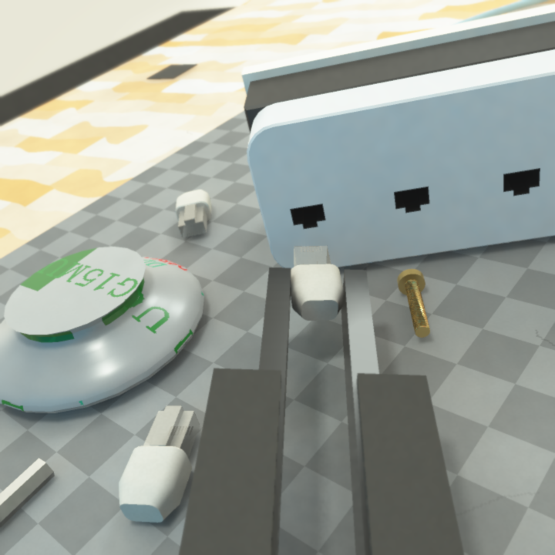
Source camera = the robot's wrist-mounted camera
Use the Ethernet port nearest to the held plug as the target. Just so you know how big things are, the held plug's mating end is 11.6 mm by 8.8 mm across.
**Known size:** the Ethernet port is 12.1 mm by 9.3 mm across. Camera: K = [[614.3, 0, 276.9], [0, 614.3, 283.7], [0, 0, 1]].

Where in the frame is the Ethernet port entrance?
[307, 214]

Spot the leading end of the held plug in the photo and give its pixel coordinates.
[310, 253]

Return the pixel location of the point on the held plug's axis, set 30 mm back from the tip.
[318, 305]

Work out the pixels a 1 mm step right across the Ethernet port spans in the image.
2.8

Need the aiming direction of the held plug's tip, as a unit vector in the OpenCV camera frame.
[-0.05, -0.58, 0.82]

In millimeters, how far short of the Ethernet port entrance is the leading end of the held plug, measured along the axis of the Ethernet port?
14.9 mm

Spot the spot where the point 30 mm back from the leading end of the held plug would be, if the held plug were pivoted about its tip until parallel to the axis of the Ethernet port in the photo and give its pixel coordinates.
[309, 306]

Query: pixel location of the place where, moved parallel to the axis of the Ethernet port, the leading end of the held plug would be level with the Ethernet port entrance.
[310, 231]

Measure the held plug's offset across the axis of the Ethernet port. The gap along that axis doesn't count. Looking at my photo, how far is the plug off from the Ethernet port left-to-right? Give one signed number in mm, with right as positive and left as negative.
+0.9 mm

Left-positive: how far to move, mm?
0.9 mm

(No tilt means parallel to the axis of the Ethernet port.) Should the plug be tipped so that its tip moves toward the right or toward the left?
Its tip should move toward the right.

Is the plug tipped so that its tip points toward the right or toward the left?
Its tip points toward the left.

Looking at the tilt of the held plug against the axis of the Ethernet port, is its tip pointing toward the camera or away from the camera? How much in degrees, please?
away, 0.6 degrees

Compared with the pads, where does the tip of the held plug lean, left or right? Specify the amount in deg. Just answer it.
left, 5.4 degrees

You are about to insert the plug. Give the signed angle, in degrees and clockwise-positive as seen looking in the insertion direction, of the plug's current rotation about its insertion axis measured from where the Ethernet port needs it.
+12.1°

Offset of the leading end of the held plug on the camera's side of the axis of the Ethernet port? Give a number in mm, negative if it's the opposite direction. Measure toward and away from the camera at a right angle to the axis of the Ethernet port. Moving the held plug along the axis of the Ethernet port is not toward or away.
-7.2

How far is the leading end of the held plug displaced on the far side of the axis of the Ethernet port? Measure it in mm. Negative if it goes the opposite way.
7.2
